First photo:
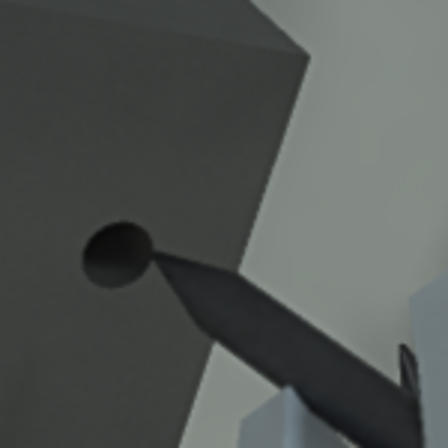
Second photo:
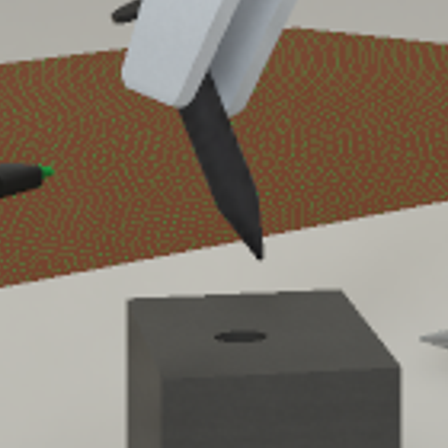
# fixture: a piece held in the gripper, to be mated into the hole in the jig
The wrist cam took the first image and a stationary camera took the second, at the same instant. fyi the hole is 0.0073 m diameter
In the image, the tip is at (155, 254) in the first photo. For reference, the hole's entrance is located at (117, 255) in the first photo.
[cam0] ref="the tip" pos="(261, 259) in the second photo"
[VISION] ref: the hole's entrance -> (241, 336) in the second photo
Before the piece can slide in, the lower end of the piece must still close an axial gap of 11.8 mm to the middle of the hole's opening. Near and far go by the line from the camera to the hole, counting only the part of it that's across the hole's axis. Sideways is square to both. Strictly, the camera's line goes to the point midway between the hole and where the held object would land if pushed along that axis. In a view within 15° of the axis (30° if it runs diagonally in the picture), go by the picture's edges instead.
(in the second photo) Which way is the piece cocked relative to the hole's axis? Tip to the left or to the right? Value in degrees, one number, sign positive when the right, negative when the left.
21

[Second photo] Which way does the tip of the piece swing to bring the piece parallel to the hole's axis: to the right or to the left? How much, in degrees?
21 degrees left

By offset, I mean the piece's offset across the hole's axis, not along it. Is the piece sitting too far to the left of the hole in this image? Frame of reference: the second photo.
No

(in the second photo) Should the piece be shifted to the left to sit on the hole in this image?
Yes

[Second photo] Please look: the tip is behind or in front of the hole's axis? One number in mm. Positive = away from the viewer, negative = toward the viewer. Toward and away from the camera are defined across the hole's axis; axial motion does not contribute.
-6

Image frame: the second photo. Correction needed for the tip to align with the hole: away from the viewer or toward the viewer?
Away

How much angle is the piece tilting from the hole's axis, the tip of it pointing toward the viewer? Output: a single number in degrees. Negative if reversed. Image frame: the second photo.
-4
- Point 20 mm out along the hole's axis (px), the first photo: (187, 362)
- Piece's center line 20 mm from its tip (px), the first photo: (311, 367)
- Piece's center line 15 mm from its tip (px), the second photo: (221, 159)
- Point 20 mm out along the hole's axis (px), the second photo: (241, 192)
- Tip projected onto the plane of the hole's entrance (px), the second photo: (261, 345)
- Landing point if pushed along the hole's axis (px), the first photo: (115, 197)

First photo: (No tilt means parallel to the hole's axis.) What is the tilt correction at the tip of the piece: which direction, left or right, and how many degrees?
Right, 15°

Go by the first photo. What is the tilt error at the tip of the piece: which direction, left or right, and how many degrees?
Left, 15°
